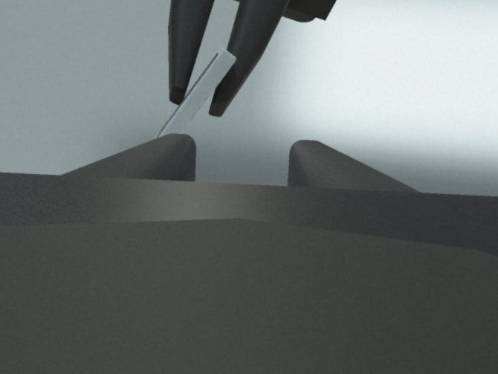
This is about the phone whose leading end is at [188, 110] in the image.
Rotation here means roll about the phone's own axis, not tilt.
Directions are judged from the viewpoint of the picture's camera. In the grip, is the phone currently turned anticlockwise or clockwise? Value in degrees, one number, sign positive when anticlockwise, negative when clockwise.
-19

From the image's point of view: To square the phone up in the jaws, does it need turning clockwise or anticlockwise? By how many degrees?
Anticlockwise, 19°
